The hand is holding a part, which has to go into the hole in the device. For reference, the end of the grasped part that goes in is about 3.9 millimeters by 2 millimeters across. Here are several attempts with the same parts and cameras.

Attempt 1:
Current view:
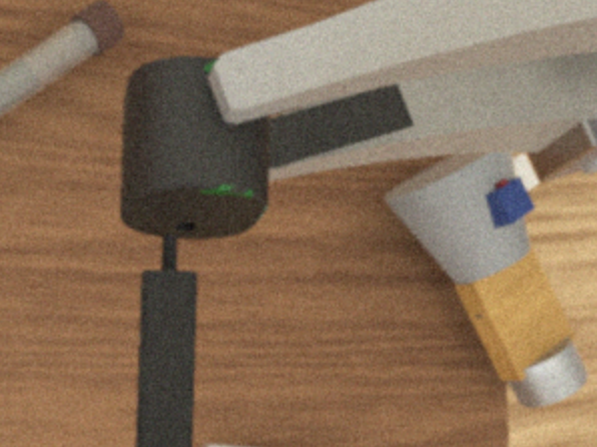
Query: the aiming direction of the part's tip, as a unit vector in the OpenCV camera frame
[0.03, -1.00, 0.07]

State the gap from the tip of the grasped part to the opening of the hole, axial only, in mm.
1.6

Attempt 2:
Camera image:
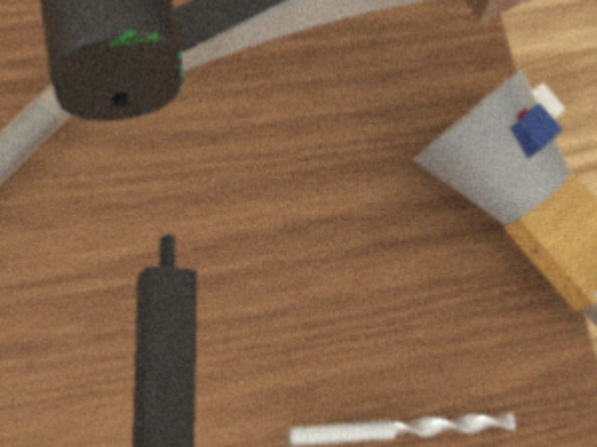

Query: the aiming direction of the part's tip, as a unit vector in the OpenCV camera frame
[0.02, -0.98, 0.19]

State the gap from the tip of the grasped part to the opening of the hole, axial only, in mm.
22.0

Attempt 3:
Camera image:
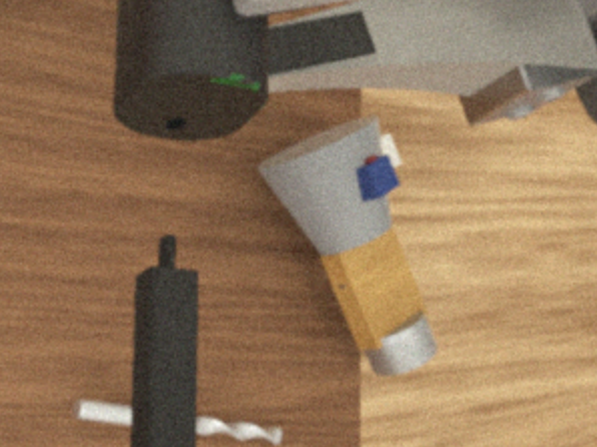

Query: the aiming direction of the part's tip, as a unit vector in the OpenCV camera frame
[0.02, -0.98, 0.19]

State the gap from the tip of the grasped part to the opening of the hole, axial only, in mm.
14.7

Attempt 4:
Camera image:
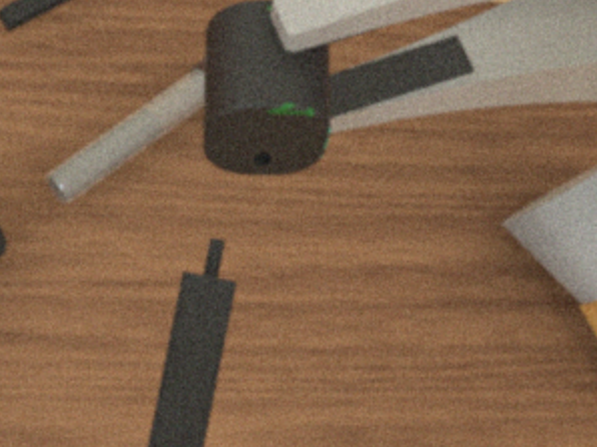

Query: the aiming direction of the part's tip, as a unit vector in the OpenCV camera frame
[0.20, -0.98, 0.02]

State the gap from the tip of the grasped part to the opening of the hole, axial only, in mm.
18.9

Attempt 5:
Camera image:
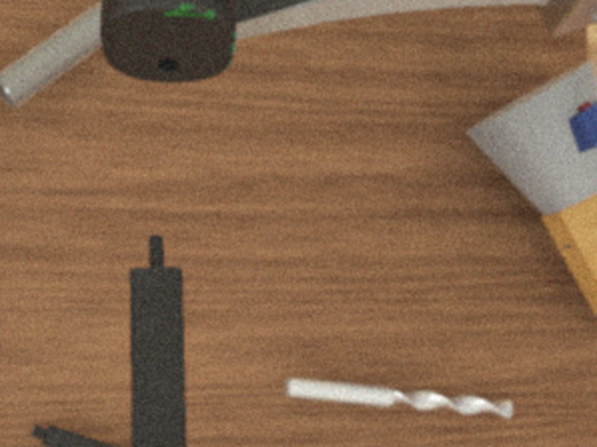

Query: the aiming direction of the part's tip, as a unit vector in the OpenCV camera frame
[-0.03, -0.98, 0.20]

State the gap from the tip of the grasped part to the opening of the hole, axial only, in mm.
24.8

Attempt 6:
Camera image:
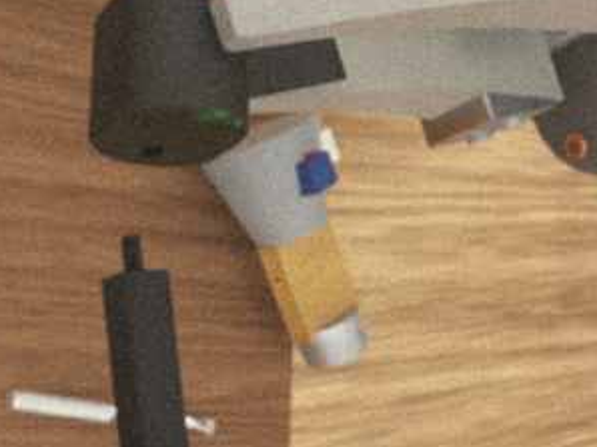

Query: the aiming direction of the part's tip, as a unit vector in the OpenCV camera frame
[-0.12, -0.99, 0.08]

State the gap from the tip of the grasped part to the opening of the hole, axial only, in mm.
11.1

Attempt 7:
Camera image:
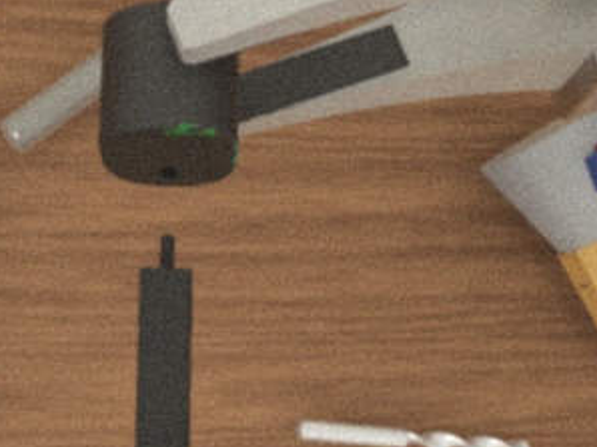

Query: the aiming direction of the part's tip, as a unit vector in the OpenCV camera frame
[0.02, -0.98, 0.19]

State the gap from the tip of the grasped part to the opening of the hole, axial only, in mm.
9.1
